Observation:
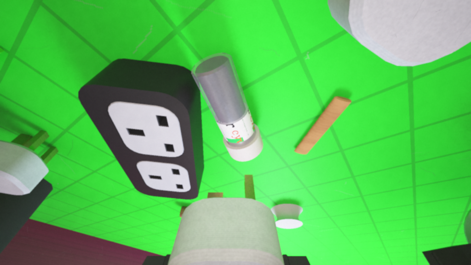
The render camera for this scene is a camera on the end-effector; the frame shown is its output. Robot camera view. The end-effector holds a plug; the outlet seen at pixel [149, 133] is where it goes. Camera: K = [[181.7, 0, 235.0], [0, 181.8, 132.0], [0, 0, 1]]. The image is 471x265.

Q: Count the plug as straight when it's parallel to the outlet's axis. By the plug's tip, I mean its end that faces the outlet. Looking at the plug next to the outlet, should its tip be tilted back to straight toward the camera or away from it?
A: Its tip should be tilted back toward the camera.

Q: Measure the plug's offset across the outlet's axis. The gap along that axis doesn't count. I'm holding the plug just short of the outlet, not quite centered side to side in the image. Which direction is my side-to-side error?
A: Rightward.

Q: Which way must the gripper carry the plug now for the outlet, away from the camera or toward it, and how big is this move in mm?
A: Toward the camera, 2.5 mm.

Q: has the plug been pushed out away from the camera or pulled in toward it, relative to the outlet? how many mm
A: pushed out away from the camera, 2.5 mm

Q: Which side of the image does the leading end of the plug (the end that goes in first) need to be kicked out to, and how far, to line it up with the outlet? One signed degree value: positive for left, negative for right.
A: 2°

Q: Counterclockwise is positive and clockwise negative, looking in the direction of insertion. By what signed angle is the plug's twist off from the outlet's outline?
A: +6°

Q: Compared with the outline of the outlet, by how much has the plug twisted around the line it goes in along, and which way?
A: Anticlockwise, 6°.

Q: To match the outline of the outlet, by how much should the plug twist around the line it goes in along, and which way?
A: Clockwise, 6°.
